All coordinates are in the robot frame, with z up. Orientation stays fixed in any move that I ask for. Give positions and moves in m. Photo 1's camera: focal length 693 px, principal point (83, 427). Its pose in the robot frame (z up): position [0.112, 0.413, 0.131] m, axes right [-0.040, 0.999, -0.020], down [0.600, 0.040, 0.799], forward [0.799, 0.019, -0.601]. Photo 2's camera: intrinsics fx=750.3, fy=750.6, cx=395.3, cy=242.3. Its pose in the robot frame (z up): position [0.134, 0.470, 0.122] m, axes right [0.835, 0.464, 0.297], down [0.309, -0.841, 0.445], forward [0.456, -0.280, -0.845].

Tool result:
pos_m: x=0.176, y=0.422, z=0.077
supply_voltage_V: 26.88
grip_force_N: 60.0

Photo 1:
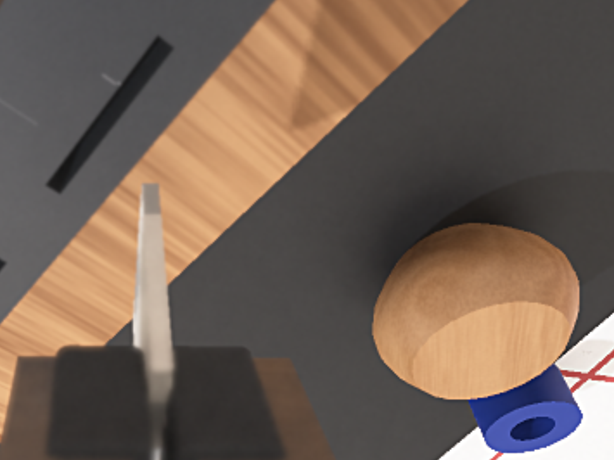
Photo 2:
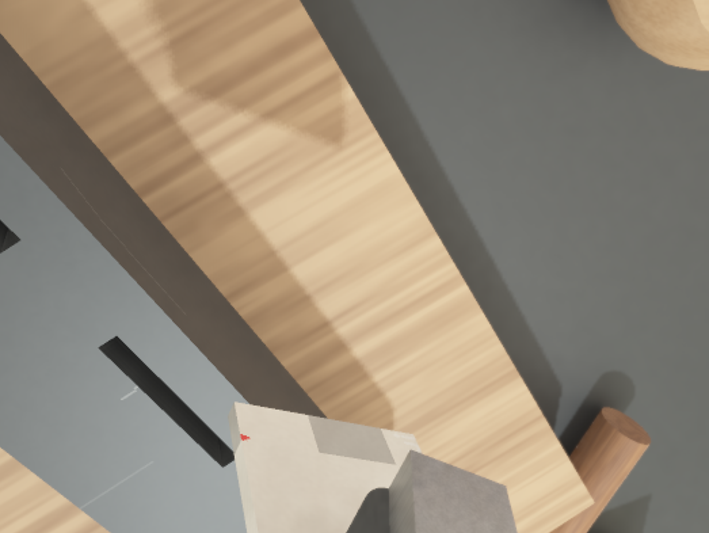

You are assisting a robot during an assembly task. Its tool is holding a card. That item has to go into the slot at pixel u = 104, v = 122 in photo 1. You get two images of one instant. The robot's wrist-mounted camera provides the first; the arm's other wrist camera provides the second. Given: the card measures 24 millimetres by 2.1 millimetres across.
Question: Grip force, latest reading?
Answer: 60.0 N

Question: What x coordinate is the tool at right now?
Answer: 0.176 m
